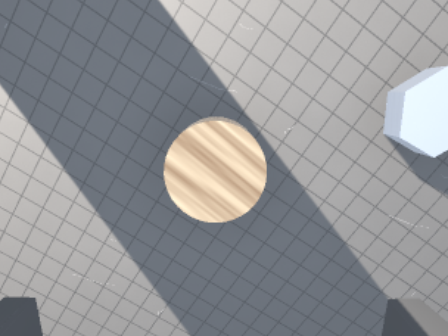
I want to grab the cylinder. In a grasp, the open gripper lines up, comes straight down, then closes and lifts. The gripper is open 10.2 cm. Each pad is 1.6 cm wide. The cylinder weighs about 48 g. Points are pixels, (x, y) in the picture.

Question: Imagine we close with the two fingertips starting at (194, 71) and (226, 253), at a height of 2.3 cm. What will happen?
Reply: It's held firmly, and lifts cleanly.
